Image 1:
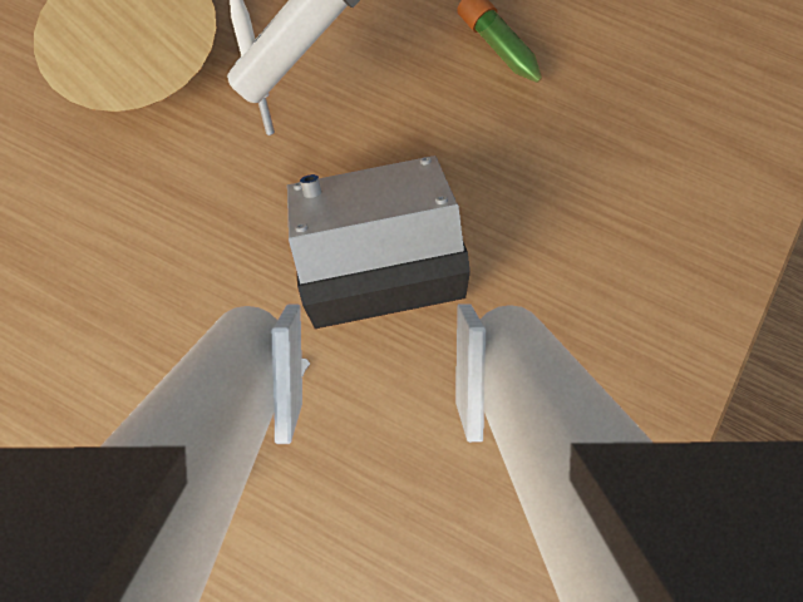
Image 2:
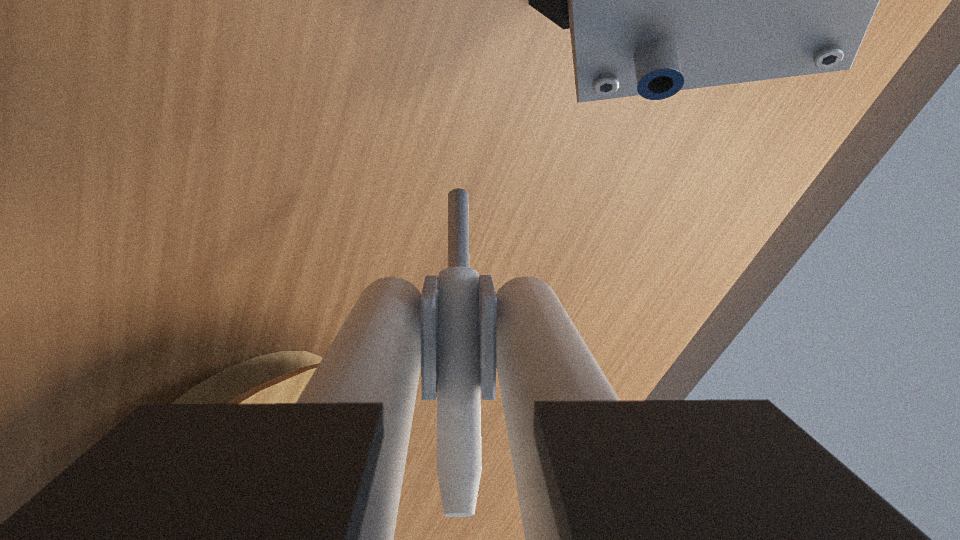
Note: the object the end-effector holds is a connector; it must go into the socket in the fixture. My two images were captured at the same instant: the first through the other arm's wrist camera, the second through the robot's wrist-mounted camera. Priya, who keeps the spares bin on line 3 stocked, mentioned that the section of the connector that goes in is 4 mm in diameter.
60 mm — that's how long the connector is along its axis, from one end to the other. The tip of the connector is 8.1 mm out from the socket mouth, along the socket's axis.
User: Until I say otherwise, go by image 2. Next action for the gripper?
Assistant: Shift the connector 38.2 mm right and 15.7 mm closer to the camera. Then slide it straight in.
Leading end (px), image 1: (270, 134)
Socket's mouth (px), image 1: (309, 178)
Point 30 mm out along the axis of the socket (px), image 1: (293, 110)
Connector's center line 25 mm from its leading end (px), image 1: (257, 80)
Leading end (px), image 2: (458, 192)
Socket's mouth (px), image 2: (660, 84)
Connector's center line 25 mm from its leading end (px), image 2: (458, 310)
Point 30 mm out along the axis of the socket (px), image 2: (685, 236)
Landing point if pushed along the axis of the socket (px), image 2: (458, 157)
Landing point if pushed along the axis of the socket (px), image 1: (275, 150)
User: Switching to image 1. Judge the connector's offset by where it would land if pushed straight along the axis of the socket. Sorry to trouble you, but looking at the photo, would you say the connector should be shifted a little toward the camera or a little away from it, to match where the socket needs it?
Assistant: toward
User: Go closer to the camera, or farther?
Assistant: Closer.
